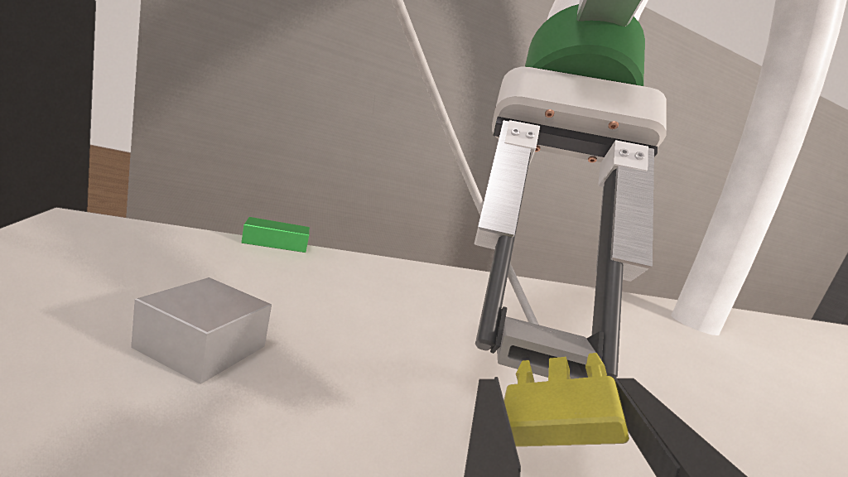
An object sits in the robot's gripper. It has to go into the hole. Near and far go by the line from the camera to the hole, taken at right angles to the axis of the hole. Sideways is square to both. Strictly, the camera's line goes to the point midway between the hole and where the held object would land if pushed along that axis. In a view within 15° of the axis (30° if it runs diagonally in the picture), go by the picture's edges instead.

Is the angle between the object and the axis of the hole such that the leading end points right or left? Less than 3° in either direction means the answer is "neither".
Right
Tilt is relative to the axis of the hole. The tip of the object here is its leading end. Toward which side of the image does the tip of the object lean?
Right
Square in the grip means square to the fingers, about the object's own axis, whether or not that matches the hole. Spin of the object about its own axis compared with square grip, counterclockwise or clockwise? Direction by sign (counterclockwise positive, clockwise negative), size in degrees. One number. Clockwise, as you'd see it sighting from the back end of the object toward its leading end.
16
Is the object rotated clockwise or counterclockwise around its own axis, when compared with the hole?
Counterclockwise
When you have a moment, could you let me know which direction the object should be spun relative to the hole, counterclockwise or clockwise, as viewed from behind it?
Clockwise
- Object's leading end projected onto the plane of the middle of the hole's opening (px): (556, 357)
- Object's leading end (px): (559, 363)
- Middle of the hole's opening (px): (548, 362)
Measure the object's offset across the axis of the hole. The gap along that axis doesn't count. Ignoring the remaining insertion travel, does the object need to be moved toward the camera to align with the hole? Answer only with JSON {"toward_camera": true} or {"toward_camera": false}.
{"toward_camera": false}
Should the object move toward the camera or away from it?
away
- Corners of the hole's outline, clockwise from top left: (510, 344), (592, 366), (587, 380), (507, 358)
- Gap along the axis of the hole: 5 mm
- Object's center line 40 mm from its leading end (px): (559, 429)
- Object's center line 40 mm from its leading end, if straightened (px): (585, 424)
